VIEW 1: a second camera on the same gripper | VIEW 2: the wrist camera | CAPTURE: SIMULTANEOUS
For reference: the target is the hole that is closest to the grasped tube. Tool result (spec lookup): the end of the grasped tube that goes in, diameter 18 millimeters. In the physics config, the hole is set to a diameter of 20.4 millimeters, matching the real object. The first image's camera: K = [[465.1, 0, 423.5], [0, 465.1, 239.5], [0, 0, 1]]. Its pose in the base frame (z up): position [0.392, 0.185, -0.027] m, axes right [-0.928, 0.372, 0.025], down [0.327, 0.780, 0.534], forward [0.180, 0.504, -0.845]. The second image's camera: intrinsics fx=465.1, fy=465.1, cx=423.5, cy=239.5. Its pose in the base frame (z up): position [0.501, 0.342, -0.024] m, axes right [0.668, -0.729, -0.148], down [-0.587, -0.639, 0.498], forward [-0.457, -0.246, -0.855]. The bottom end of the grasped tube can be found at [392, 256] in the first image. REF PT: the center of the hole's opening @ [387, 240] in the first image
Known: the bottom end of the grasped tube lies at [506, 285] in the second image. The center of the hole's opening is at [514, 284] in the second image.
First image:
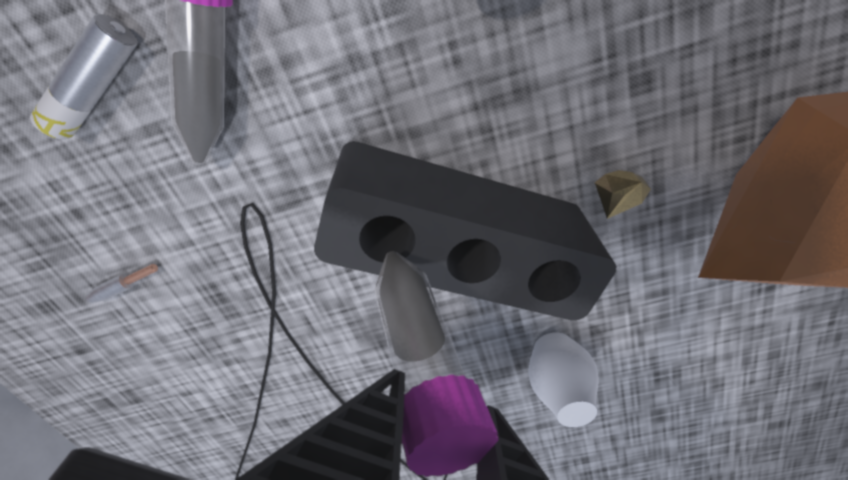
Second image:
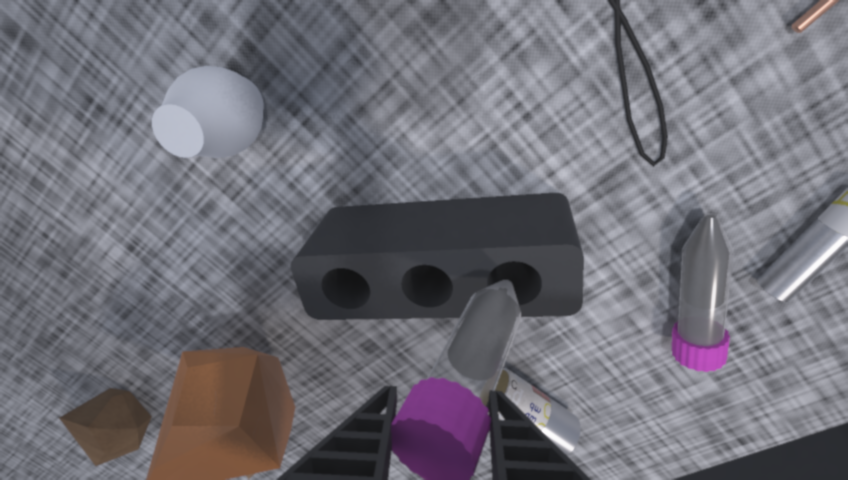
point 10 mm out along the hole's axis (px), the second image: [514, 300]
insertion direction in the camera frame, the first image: [-0.02, -0.53, 0.84]
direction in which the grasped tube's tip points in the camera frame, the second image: [0.39, -0.47, 0.79]
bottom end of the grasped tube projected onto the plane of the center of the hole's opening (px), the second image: [506, 277]
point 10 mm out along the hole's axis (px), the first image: [386, 255]
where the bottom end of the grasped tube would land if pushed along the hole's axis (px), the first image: [392, 248]
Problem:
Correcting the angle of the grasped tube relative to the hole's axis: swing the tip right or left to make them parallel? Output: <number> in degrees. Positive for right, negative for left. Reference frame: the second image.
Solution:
-14
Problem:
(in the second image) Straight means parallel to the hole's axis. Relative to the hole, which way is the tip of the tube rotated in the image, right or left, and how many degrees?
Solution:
Right, 14 degrees
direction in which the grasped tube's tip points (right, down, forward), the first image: [-0.25, -0.60, 0.76]
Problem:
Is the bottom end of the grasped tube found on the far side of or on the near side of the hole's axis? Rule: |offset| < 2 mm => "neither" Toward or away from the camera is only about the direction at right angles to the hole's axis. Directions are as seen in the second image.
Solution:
near side
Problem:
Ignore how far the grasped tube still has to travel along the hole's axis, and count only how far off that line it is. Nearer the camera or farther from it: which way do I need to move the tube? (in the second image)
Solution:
Farther from it.
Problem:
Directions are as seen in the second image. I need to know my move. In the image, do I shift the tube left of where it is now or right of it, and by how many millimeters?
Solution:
Right of it, 2.8 mm
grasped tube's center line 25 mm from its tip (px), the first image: [407, 305]
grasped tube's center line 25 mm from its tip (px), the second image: [487, 327]
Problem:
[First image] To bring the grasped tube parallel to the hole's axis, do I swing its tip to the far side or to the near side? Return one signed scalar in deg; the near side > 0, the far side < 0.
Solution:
-5
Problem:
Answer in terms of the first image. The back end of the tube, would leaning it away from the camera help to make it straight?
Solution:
No
